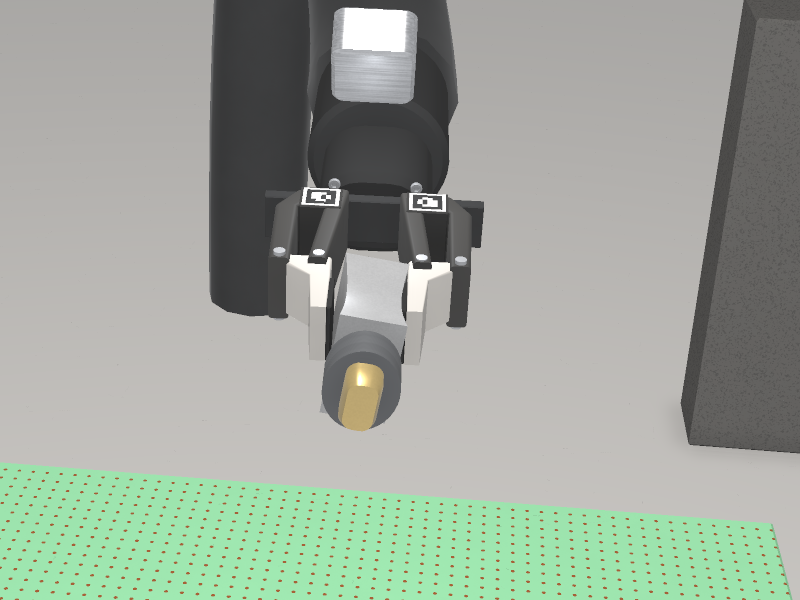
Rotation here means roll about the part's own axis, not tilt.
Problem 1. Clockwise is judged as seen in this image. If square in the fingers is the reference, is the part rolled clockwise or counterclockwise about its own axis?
Clockwise

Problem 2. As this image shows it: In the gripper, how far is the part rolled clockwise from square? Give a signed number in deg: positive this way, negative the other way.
8

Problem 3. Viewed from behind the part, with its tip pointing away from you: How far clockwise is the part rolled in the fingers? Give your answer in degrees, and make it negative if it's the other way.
-8

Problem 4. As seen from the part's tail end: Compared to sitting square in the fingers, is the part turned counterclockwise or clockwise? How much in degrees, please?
Counterclockwise, 8 degrees
